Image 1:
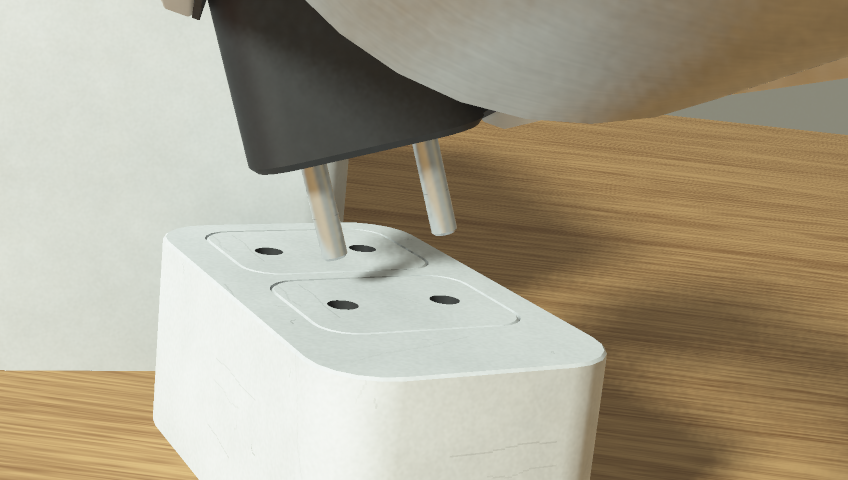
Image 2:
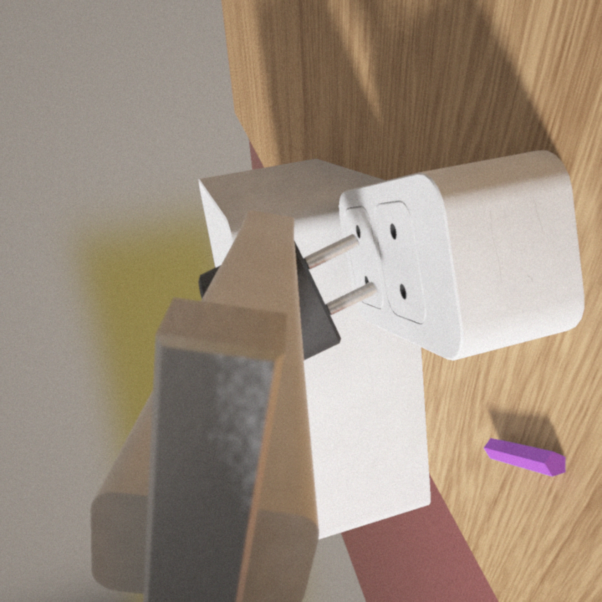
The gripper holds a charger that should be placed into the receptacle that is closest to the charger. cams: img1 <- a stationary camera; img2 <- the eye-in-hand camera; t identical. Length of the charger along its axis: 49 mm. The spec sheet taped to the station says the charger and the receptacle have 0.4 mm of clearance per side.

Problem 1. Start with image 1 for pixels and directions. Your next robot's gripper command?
Swing the charger's tail end 18° right, pivoting on its tip. Roll it 23° counterclockwise, as seen from its tail end. Shift the charger 1.6 mm right and 5.0 mm closer to the camera. Then slide it straight in.

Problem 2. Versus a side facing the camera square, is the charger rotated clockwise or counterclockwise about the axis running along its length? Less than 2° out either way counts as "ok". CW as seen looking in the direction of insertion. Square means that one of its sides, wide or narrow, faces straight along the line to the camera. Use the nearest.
ok
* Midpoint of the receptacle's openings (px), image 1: [394, 302]
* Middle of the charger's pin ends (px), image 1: [390, 245]
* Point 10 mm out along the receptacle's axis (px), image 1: [400, 244]
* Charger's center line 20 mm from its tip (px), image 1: [364, 130]
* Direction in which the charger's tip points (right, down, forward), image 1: [0.21, 0.96, 0.20]
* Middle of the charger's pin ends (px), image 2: [366, 263]
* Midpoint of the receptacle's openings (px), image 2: [398, 261]
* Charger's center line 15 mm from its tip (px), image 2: [323, 284]
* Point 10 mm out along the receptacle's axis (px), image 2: [368, 268]
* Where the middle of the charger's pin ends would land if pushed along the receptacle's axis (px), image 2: [391, 258]
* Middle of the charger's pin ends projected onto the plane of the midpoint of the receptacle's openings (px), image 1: [385, 293]
